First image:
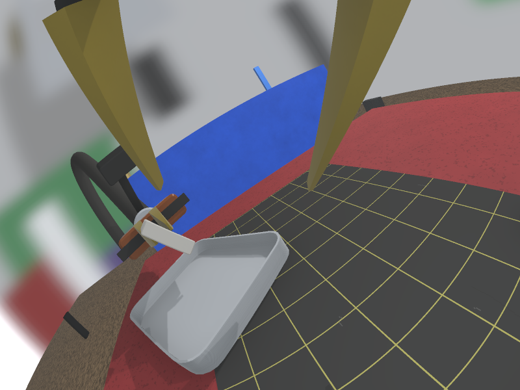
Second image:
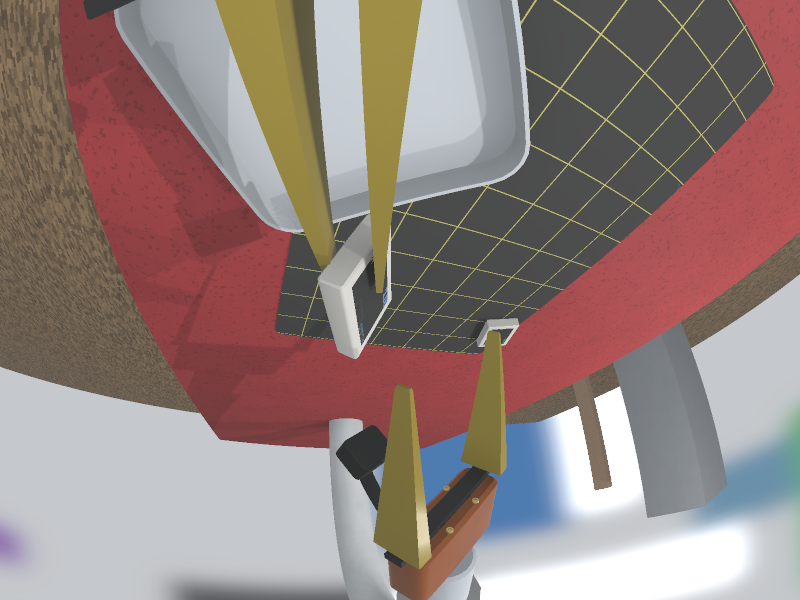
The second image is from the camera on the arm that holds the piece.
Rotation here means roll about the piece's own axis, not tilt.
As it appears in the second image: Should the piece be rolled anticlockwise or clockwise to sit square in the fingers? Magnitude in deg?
anticlockwise, 25 deg
